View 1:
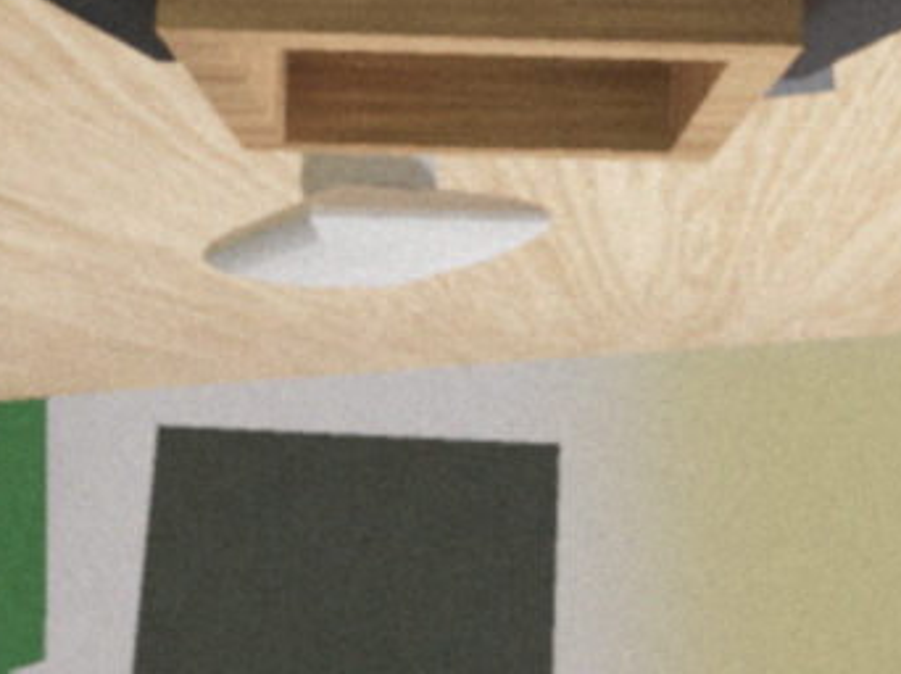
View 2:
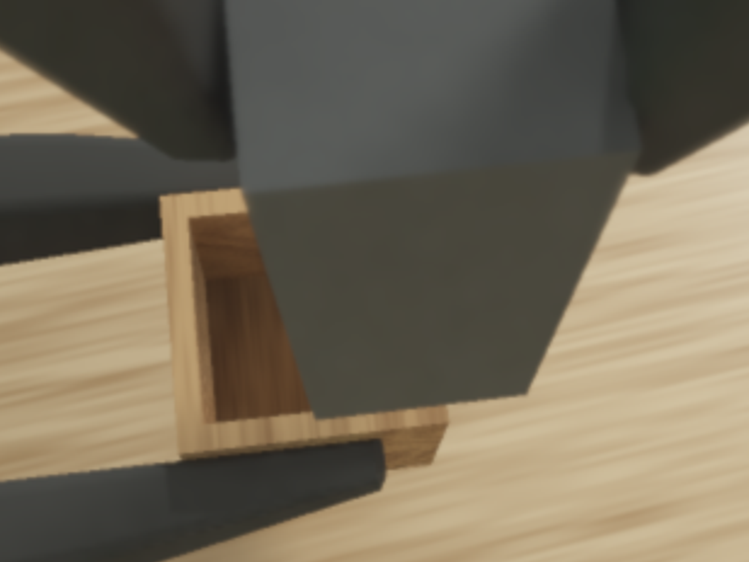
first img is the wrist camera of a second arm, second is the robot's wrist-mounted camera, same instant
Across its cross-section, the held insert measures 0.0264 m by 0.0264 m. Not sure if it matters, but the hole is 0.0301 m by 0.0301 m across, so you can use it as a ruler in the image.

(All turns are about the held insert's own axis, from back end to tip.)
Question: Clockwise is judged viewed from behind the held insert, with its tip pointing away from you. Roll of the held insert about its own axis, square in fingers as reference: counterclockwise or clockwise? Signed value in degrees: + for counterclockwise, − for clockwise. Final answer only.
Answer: +9
